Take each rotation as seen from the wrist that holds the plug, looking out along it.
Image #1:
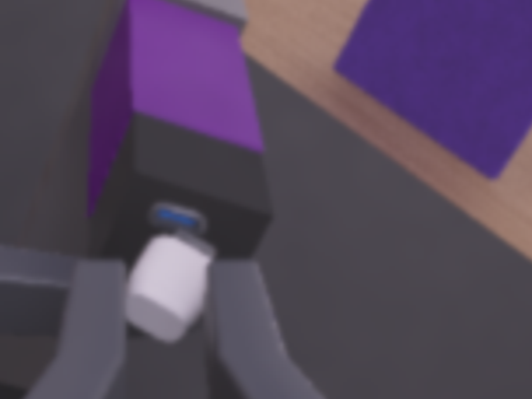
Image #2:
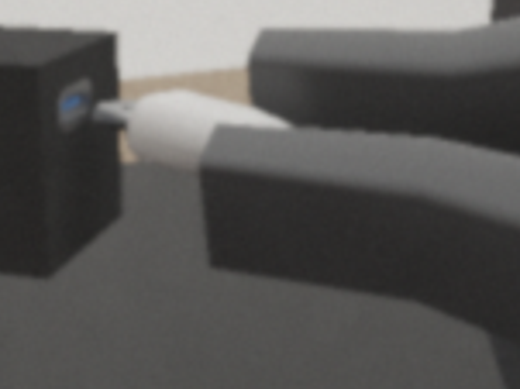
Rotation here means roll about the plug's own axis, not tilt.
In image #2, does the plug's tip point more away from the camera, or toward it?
Away
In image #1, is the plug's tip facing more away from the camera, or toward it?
Away
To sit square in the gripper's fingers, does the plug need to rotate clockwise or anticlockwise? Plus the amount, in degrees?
24° anticlockwise
